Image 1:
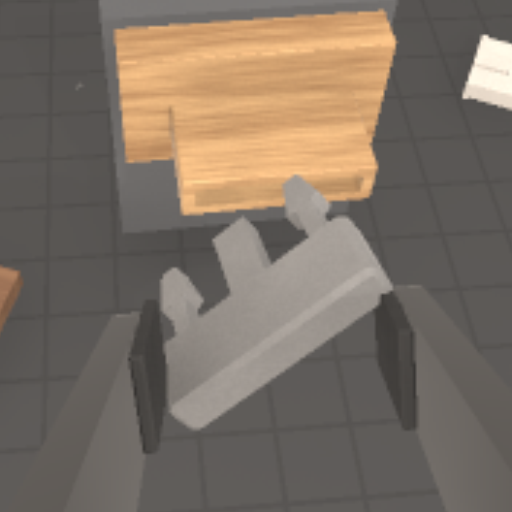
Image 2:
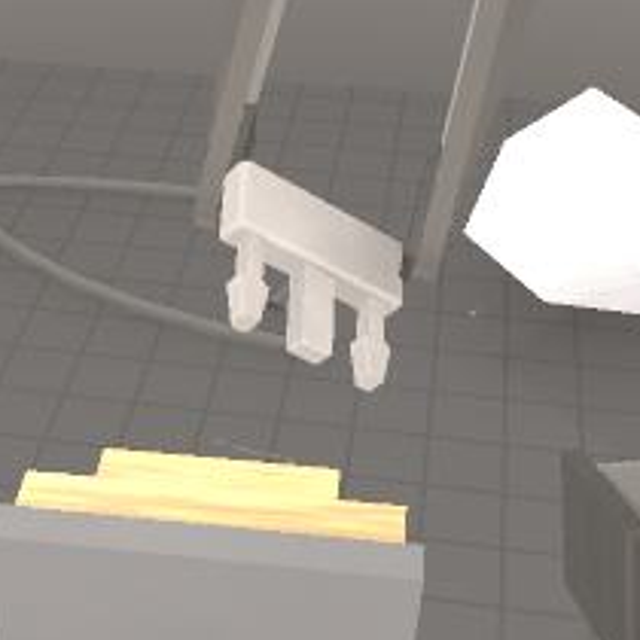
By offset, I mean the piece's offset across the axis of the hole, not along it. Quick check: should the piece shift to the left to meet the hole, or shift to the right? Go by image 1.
It should shift to the right.

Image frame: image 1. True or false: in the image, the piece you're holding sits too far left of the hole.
True

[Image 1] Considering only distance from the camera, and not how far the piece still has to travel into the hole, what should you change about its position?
Move it farther from the camera

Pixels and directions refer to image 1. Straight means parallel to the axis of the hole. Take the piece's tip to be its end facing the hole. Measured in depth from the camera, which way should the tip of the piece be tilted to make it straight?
Toward the camera

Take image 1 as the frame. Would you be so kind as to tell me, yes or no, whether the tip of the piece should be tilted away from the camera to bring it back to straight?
No

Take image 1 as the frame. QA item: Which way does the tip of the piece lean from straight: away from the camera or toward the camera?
The tip leans 18° away from the camera.

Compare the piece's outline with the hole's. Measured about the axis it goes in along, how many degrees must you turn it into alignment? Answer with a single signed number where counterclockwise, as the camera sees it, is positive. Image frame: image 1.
-36 degrees

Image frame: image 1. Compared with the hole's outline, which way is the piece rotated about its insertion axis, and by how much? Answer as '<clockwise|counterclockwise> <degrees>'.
counterclockwise 36

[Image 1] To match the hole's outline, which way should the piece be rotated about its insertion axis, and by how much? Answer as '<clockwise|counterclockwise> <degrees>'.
clockwise 36

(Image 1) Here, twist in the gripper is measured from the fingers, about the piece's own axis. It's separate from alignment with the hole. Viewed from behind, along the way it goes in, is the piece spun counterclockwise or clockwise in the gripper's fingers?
counterclockwise

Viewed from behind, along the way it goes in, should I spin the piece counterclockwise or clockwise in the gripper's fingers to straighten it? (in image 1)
clockwise

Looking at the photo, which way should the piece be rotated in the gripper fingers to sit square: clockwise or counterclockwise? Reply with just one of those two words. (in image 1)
clockwise

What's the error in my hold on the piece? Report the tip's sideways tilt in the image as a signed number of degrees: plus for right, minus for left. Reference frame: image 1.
-7°

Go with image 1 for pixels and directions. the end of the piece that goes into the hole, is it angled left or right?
left
